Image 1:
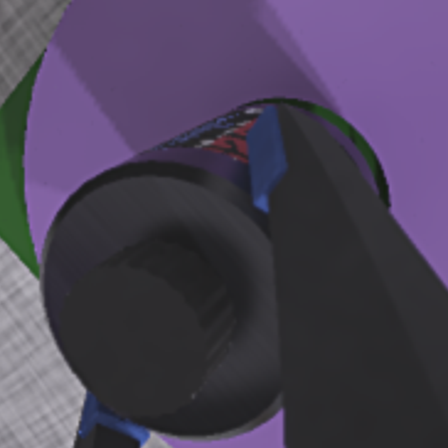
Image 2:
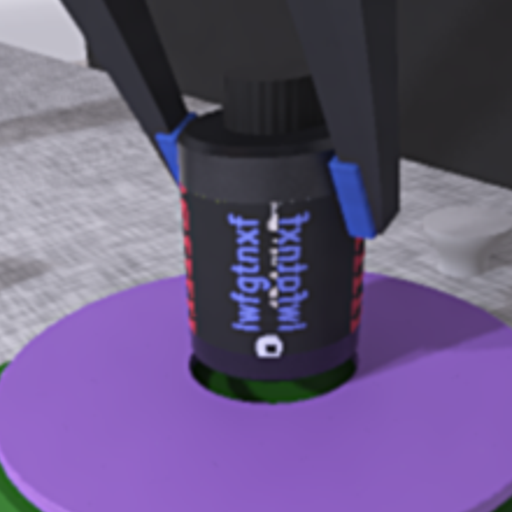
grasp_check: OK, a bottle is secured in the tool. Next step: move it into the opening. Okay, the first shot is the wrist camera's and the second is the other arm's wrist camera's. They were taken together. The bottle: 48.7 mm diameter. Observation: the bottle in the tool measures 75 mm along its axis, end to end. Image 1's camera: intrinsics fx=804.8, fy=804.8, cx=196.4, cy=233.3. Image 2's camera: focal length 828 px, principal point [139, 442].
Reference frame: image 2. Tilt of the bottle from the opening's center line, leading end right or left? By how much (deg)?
Left, 0.2 deg
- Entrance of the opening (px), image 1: [282, 204]
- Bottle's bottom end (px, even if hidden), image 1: [274, 208]
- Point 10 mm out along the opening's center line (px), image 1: [270, 216]
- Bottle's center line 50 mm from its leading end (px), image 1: [193, 284]
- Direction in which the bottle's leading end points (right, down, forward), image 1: [0.37, -0.29, 0.88]
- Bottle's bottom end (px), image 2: [273, 343]
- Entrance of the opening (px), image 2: [272, 359]
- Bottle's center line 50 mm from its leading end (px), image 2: [272, 173]
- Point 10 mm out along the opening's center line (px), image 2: [272, 329]
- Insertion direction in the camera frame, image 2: [0.10, 0.82, 0.56]
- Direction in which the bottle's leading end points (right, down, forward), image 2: [0.10, 0.82, 0.57]
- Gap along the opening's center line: 5.3 mm
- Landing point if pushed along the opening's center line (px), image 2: [273, 359]
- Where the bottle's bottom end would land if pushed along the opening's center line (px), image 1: [281, 202]

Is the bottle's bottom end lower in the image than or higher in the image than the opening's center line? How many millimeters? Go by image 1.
Higher, 0.4 mm
